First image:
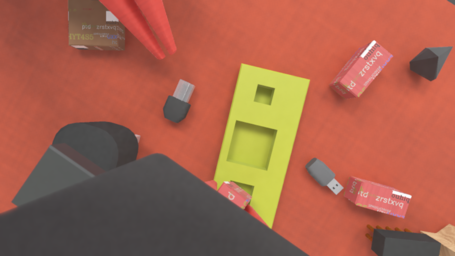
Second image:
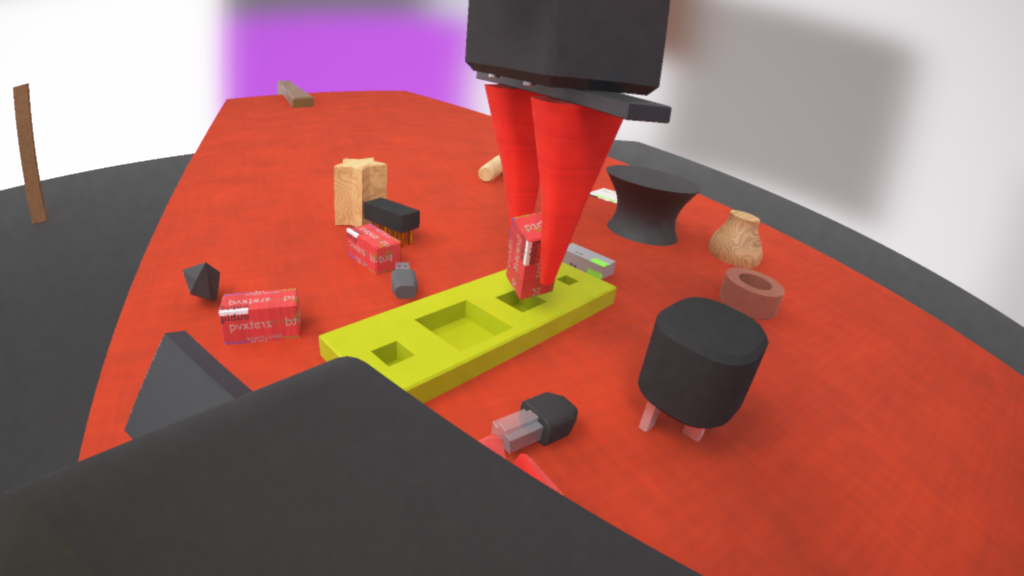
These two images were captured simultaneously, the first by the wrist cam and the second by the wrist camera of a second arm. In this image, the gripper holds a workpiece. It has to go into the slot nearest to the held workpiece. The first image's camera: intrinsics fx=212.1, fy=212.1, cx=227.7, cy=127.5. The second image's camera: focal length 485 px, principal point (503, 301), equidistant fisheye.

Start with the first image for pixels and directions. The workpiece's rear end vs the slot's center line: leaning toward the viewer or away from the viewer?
toward
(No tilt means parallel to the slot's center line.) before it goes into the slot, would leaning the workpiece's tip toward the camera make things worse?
no
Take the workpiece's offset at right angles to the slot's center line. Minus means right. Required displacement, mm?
-3 mm
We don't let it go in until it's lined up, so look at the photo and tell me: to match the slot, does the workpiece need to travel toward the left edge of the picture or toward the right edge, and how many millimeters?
Toward the right edge, 3 mm
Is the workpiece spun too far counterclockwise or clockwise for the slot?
Clockwise
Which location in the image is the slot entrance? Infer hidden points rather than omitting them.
(239, 194)
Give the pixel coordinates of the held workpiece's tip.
(235, 199)
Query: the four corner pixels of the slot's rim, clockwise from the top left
(230, 180), (254, 186), (248, 209), (224, 203)
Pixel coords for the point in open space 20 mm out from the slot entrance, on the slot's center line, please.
(240, 205)
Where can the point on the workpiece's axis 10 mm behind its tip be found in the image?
(233, 200)
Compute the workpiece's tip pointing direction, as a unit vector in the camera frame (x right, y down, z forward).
[0.16, 0.24, 0.96]
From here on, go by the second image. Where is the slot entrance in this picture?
(521, 299)
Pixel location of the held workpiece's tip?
(528, 284)
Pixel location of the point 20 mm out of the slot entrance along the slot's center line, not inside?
(525, 265)
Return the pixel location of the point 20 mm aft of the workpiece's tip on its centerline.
(533, 255)
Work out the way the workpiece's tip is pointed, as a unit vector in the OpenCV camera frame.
[-0.07, 0.67, 0.74]
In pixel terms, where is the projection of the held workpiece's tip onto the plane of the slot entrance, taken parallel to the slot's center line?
(526, 302)
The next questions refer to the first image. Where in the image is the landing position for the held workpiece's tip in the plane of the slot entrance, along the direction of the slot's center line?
(235, 194)
